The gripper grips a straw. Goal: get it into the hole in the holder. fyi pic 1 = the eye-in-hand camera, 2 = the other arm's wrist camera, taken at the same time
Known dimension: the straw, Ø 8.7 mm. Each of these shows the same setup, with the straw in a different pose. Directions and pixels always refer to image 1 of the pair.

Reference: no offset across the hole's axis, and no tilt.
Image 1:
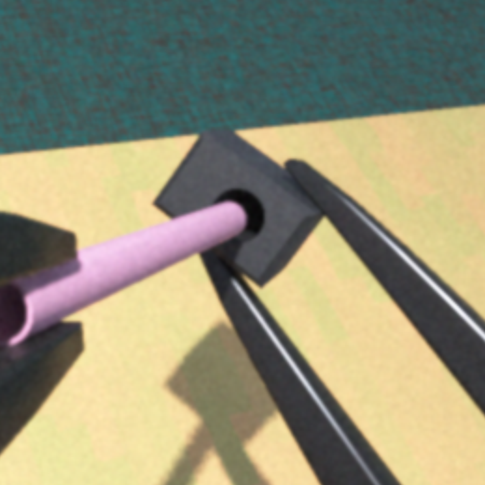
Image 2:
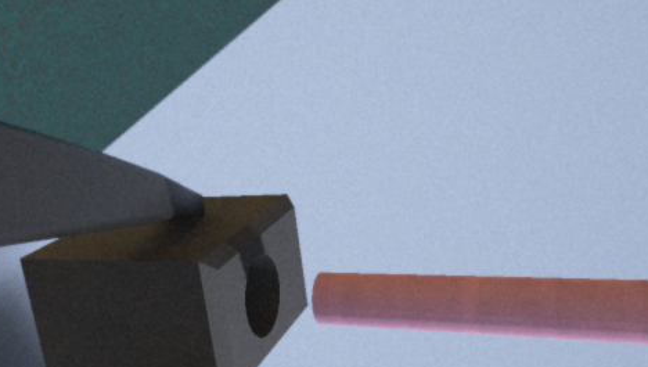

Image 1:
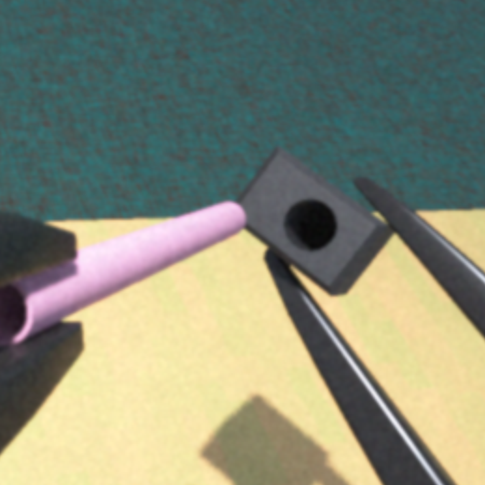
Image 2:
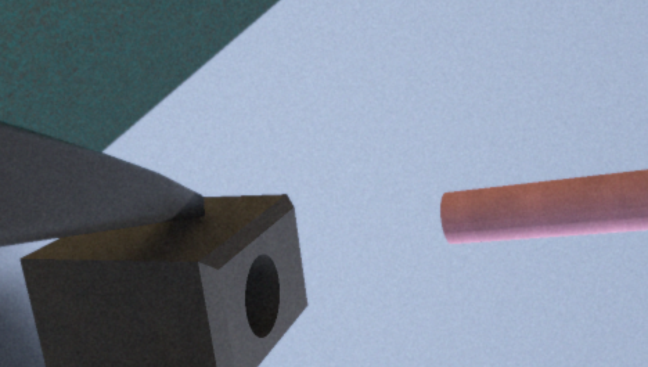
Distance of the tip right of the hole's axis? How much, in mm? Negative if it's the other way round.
-16
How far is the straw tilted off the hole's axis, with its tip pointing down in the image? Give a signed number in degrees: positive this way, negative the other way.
-8
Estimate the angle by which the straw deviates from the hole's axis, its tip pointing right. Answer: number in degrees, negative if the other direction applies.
0
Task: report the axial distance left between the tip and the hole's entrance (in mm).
30 mm

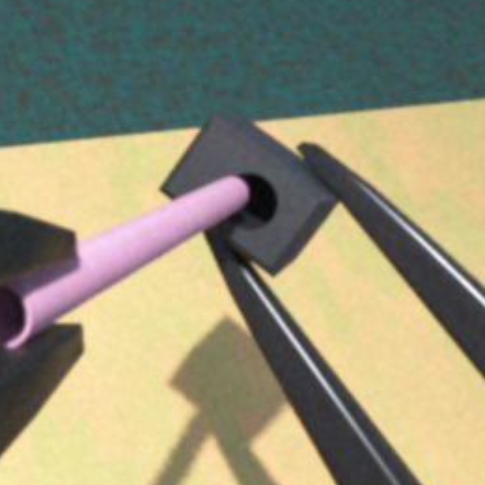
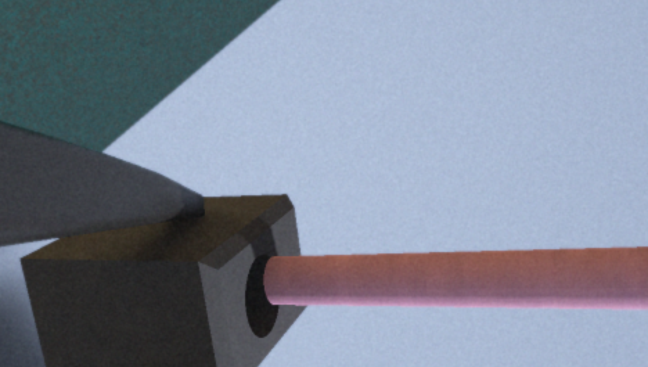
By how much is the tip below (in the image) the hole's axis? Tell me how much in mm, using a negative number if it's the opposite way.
-2
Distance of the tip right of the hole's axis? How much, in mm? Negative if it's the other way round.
-4
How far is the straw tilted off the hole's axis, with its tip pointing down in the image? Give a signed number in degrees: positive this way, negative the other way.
-3
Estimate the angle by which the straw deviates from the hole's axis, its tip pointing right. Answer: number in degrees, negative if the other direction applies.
0
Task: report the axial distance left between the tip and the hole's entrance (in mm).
0 mm

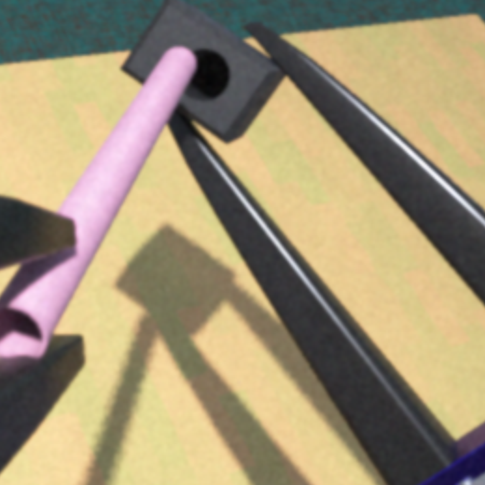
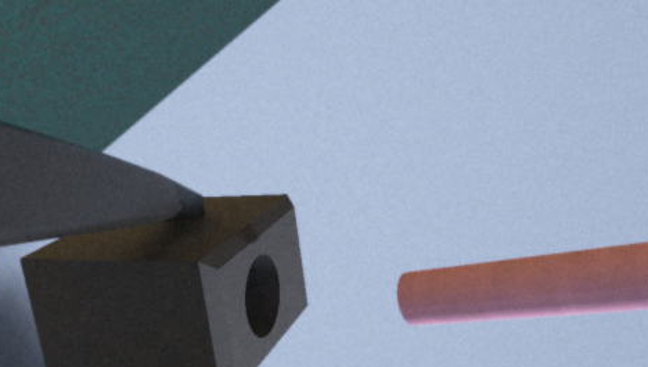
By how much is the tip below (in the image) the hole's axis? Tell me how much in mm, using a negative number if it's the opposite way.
-3
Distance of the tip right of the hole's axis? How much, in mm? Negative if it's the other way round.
-2
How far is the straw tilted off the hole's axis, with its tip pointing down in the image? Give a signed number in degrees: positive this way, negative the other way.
-16
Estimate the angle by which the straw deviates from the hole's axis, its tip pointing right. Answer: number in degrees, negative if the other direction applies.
-1
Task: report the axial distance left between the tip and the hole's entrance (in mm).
25 mm

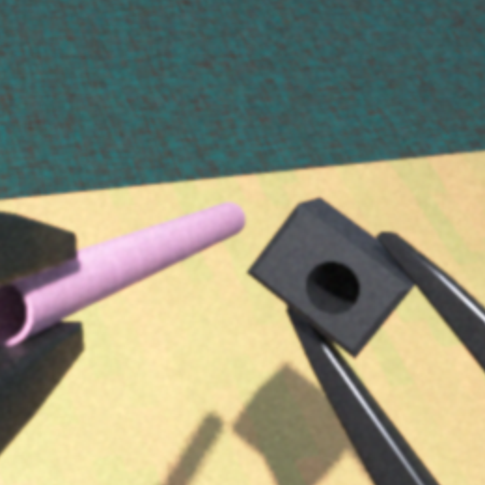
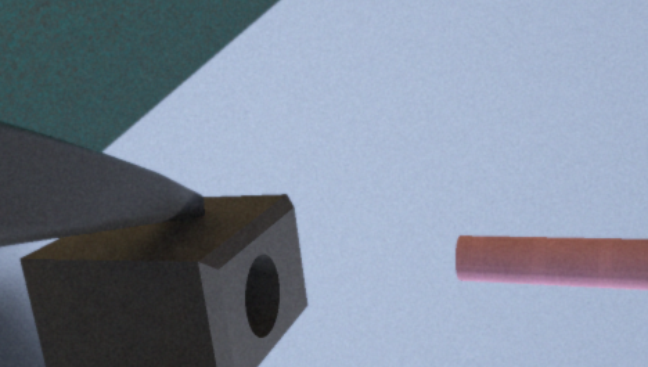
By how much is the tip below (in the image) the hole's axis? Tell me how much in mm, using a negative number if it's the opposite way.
-20
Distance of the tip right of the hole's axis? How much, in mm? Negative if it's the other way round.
-21
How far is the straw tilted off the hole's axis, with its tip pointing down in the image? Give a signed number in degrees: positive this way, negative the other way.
-1
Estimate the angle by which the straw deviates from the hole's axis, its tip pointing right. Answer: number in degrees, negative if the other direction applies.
-2
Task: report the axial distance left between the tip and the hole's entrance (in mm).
28 mm
